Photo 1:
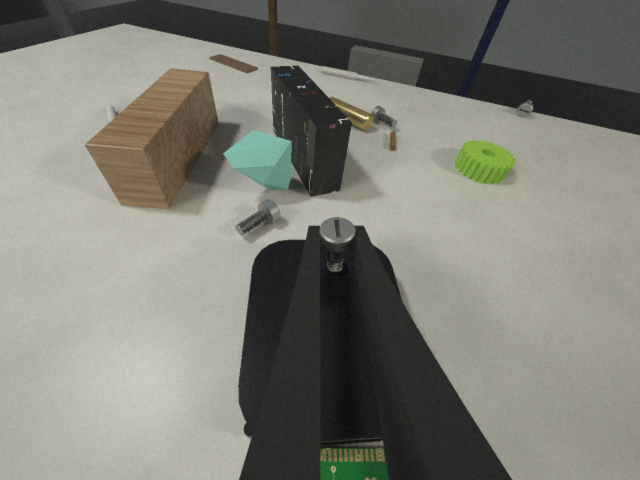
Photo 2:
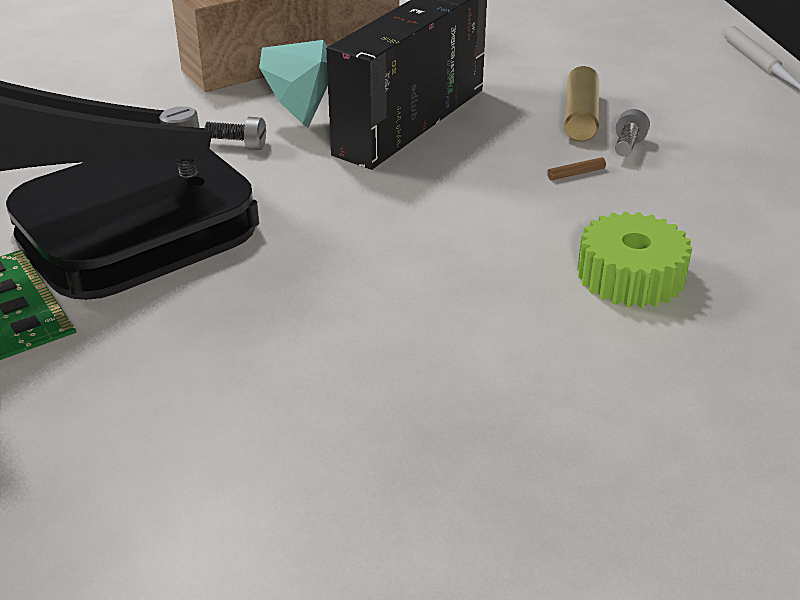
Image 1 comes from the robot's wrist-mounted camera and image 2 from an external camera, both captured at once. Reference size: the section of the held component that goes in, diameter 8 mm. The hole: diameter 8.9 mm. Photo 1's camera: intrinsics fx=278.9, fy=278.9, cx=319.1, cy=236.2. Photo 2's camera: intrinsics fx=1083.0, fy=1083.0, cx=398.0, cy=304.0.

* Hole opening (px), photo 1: (340, 268)
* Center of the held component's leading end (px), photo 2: (188, 173)

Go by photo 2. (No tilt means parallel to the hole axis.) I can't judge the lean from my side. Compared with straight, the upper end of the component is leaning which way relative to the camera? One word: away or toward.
away

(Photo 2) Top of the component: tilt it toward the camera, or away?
Toward
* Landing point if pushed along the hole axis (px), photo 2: (189, 179)
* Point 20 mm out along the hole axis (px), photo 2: (188, 140)
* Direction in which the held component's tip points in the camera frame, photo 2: [0.05, 0.83, 0.56]

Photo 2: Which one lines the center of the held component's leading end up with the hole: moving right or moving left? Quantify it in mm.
Right, 2 mm

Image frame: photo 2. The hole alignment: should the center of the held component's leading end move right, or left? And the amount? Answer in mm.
Right, 2 mm
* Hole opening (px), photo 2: (194, 182)
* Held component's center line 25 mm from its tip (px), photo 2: (179, 118)
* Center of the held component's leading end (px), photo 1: (334, 265)
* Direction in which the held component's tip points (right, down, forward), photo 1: [0.00, 0.66, 0.75]
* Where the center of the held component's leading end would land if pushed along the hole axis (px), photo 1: (334, 269)
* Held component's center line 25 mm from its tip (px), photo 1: (337, 232)

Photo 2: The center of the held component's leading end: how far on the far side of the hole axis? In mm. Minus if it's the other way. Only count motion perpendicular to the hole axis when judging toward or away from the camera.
3

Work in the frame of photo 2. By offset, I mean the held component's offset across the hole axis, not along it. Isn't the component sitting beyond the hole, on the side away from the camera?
Yes

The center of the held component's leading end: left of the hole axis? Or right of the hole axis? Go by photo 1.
Left
